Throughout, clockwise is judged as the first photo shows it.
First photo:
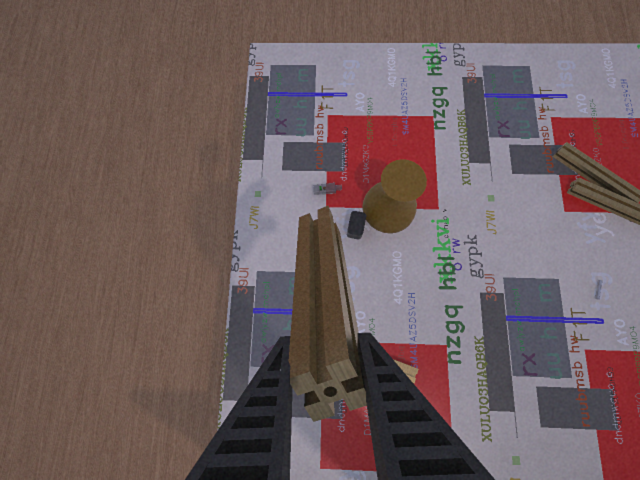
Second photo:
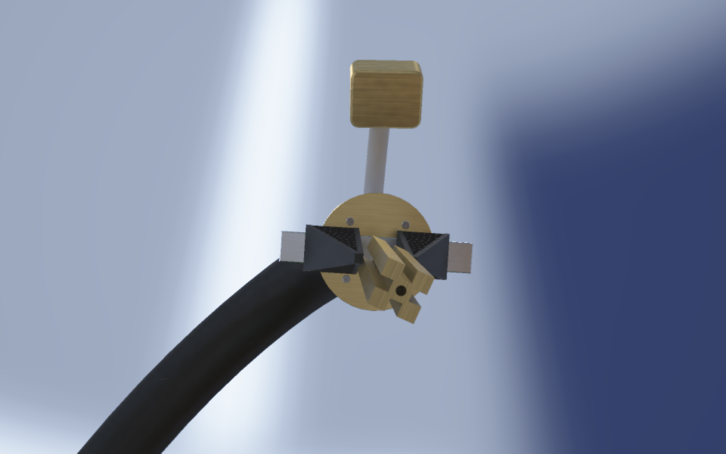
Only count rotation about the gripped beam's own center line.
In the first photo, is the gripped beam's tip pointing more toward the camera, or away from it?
away
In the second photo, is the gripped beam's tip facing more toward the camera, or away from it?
toward
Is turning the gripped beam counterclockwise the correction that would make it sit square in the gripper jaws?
no
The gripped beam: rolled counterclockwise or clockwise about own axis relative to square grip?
counterclockwise
